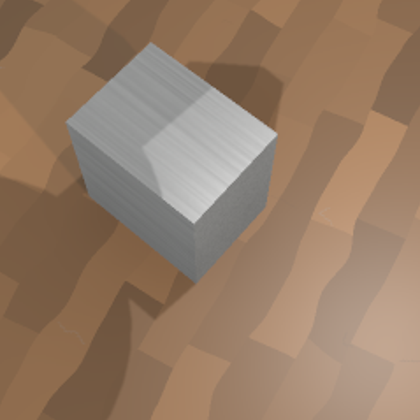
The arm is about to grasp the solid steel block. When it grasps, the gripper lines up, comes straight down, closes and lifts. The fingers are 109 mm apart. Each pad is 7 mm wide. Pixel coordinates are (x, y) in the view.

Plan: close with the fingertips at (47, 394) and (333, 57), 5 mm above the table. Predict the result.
It's held firmly, and lifts cleanly.
